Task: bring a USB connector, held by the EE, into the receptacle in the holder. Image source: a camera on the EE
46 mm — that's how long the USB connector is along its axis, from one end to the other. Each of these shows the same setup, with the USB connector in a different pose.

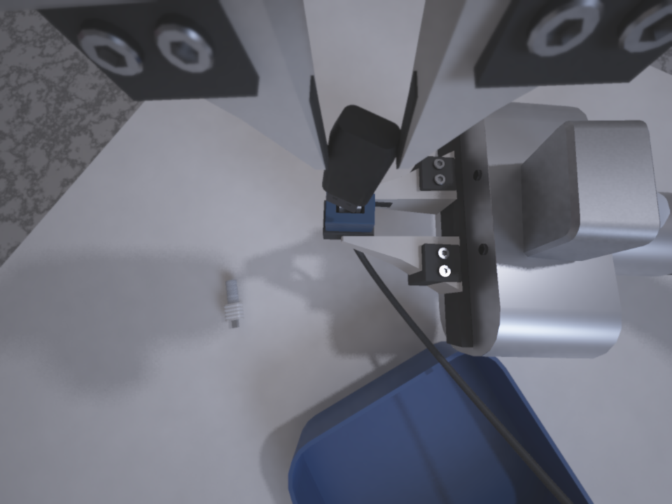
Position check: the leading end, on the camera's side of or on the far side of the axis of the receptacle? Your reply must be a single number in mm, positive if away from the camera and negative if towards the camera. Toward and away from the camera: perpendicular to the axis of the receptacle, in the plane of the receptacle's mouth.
-3.8
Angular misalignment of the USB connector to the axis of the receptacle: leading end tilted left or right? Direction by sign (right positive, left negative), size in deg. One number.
-6
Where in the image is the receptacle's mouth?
(350, 207)
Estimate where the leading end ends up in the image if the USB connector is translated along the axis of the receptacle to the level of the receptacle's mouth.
(341, 214)
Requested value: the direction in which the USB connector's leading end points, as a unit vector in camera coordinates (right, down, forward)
[-0.11, 0.19, 0.98]

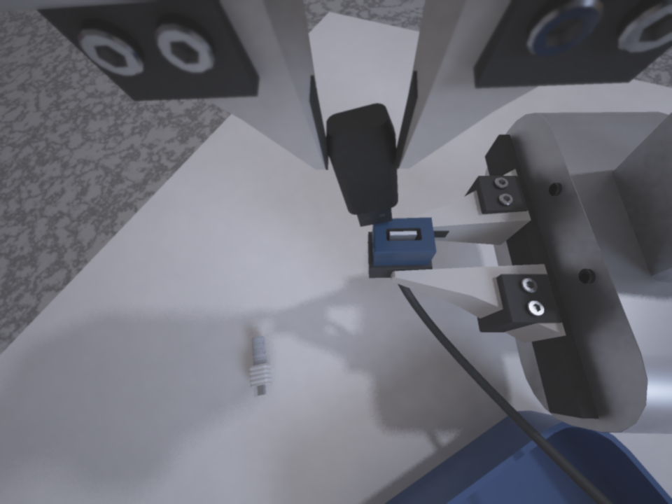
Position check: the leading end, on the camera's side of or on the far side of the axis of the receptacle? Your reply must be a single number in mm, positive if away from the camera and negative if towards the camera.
3.8
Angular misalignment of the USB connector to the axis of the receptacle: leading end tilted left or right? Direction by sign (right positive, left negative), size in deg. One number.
8
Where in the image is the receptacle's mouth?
(403, 234)
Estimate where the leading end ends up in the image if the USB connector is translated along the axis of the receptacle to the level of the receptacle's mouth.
(375, 220)
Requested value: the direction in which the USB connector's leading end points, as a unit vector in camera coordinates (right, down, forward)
[0.22, 0.39, 0.90]

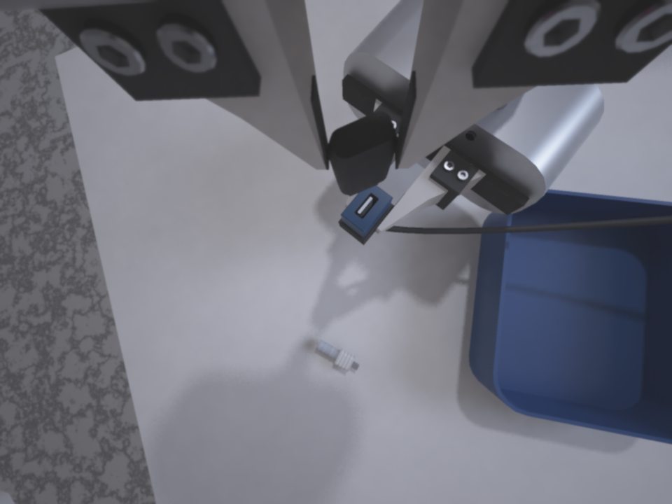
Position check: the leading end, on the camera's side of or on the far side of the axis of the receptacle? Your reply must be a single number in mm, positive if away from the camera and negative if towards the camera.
0.2
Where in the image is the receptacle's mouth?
(366, 205)
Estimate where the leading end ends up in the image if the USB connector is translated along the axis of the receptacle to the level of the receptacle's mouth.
(361, 205)
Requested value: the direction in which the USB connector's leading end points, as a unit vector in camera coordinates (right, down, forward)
[0.09, 0.01, 1.00]

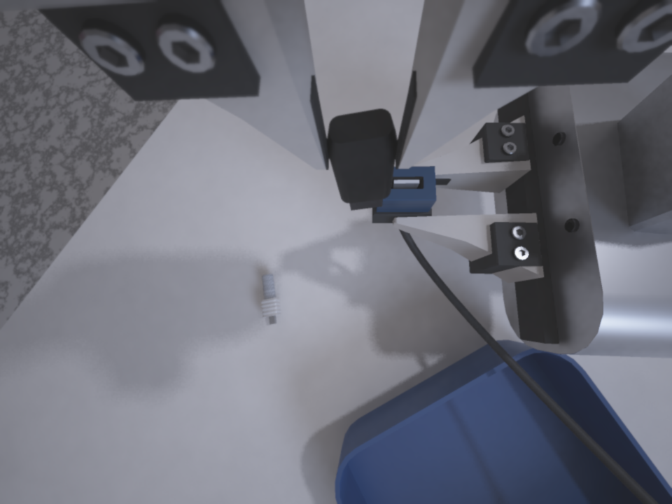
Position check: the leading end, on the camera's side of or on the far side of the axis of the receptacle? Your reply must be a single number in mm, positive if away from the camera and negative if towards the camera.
-11.5
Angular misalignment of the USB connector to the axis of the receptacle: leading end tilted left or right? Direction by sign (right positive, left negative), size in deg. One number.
3
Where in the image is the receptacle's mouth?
(406, 182)
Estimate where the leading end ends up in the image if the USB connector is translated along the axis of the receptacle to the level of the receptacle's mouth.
(365, 203)
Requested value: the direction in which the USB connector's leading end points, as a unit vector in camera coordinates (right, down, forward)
[0.13, 0.21, 0.97]

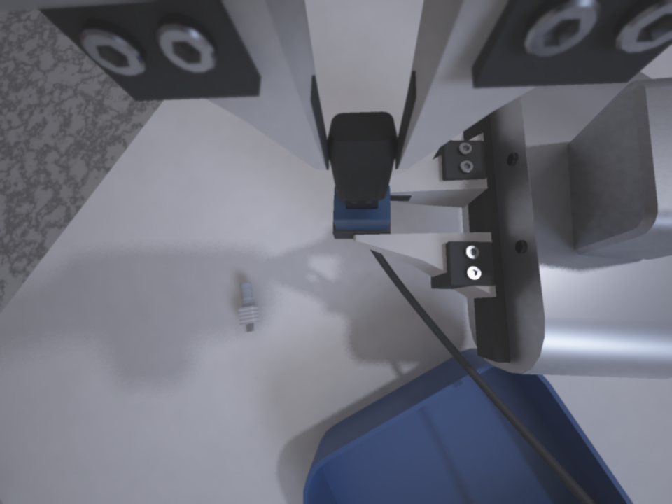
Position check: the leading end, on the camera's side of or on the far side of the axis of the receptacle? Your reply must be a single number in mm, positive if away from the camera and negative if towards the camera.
-0.3
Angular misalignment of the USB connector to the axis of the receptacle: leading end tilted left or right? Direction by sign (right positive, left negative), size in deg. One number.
0
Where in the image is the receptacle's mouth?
(361, 202)
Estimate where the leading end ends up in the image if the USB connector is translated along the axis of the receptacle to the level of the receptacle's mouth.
(361, 203)
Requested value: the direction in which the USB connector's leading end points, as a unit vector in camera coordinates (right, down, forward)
[0.09, 0.19, 0.98]

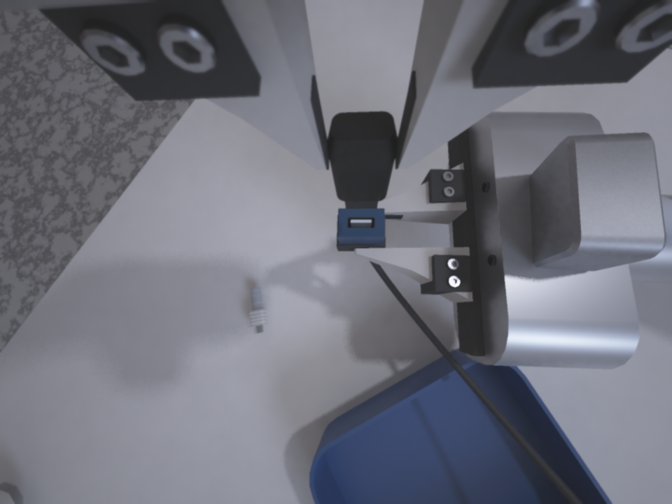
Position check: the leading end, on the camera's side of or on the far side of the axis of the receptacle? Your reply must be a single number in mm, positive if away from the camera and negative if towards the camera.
0.0
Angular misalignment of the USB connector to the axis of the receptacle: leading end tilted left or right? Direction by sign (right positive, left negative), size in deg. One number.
0
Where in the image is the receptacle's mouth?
(361, 222)
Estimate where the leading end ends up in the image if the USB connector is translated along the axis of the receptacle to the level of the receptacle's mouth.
(361, 222)
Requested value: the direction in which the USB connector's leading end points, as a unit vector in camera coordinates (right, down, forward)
[0.08, 0.21, 0.97]
